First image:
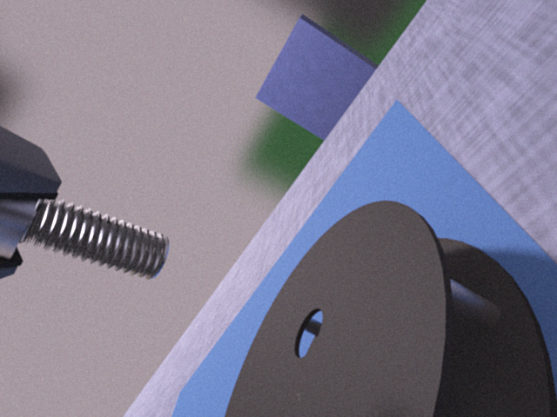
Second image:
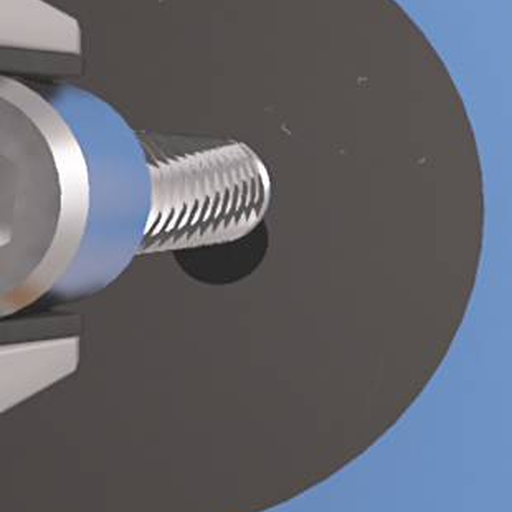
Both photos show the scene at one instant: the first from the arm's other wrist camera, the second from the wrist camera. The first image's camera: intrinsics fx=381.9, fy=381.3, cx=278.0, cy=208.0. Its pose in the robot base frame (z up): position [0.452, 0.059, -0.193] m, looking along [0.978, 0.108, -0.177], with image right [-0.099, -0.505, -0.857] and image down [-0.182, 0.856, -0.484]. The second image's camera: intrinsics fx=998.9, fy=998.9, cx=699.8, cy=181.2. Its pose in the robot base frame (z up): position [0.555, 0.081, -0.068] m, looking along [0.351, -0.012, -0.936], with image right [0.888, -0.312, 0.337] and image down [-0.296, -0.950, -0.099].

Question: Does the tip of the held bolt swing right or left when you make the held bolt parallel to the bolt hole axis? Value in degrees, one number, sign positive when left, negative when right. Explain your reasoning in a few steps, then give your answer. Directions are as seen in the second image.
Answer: Tip at (220, 190)
30 mm back along its center line: (33, 194)
If it were straight, that would be at (179, 157)
The difference has a component of 149.5 px left
At about 13.95 px/mm, that's 149.5 / 13.95 = 10.7 mm
Its tail end leans asin(10.7 / 30) = 21° that way, so its tip points right
Answer: 21
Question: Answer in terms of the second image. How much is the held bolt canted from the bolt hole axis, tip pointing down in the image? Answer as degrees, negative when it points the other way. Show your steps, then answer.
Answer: Tip at (220, 190)
30 mm back along its center line: (33, 194)
If it were straight, that would be at (179, 157)
The difference has a component of 39.1 px down in the image
At about 12.17 px/mm, that's 39.1 / 12.17 = 3.2 mm
Its tail end leans asin(3.2 / 30) = 6° that way, so its tip points up in the image
Answer: -6
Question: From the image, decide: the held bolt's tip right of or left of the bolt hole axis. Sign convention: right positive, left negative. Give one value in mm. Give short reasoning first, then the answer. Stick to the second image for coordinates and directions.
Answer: Tip at (220, 190), bolt hole at (219, 240)
Gap along the axis ≈ 42.1 mm
Pushed straight in, it lands at (251, 215)
Its miss has a component of 30.5 px right
Scale that way ≈ 7.34 px/mm
Offset = 30.5 / 7.34 = 4.2 mm
Answer: 4.2
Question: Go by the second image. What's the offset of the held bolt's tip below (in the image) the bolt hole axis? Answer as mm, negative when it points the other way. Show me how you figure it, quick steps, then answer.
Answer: Tip at (220, 190), bolt hole at (219, 240)
Gap along the axis ≈ 42.1 mm
Pushed straight in, it lands at (251, 215)
Its miss has a component of 25.0 px up in the image
Scale that way ≈ 6.69 px/mm
Offset = 25.0 / 6.69 = 3.7 mm
Answer: -3.7
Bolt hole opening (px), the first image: (307, 332)
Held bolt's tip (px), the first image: (158, 257)
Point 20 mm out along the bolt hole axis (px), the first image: (239, 298)
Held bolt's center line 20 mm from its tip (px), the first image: (75, 231)
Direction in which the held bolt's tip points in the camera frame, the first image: [0.77, 0.37, 0.53]
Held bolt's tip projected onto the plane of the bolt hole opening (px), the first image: (300, 329)
